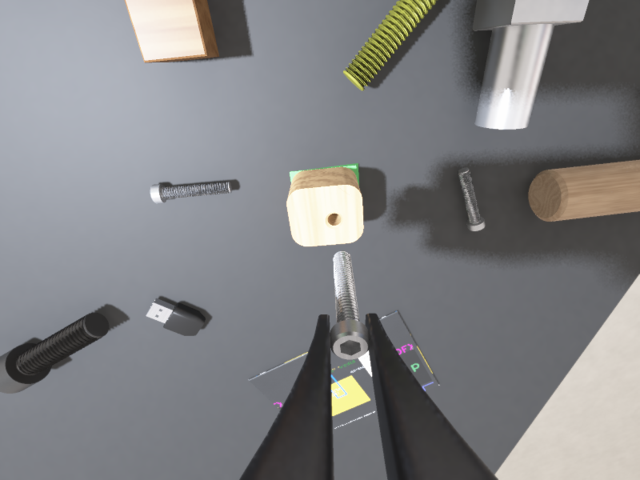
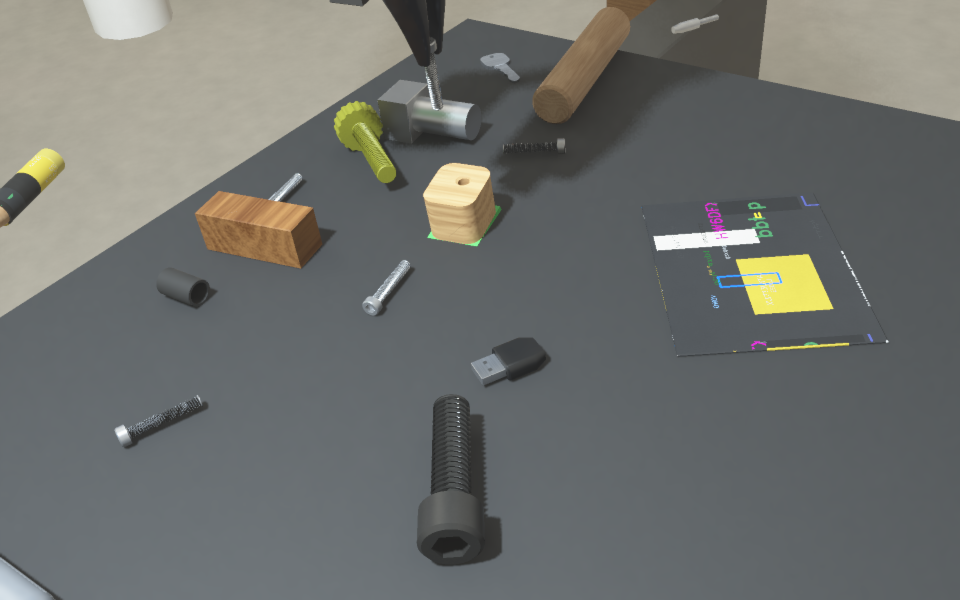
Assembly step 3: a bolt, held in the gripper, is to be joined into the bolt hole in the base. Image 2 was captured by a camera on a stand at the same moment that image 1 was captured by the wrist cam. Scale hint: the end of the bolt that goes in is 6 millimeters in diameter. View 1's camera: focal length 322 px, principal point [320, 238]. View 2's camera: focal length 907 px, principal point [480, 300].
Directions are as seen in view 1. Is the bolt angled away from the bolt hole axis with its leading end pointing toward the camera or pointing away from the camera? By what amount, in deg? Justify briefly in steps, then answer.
If it were straight, the bolt would be seen about 33° from end-on
It's seen about 34° from end-on
Its rear end leans 34 - 33 = 1° away from the camera, so its leading end points toward the camera
Final answer: Toward, 1°
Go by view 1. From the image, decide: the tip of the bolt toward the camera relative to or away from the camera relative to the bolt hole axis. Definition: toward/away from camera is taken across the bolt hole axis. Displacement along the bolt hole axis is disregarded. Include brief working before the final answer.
View 1: leading end at [341, 257], bolt hole at [334, 220]
View 2: leading end at [437, 107], bolt hole at [463, 180]
Let g be the gap along the axis, d the offset away from view 1's camera, and s the offset to the right in view 1
s ≈ 1.6 mm
In view 1 it looks 12.5 mm out along the axis: 0.44 g + 0.9 d - 0.01 s = 12.5
In view 2 it looks 38.3 mm out along the axis: 0.8 g - 0.3 d + 0.53 s = 38.3
Solving: g = 44.0 mm, d = -7.6 mm
Final answer: Toward
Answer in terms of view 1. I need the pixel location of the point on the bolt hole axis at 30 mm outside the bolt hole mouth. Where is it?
[337, 255]
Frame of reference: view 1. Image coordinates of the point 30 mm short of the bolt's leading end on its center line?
[348, 323]
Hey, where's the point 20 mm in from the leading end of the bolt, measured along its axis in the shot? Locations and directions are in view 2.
[431, 72]
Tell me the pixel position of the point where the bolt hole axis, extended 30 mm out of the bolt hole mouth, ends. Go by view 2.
[454, 134]
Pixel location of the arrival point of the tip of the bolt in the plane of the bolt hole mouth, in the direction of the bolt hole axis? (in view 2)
[451, 176]
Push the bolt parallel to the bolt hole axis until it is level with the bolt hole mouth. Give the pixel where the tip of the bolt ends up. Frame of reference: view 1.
[336, 204]
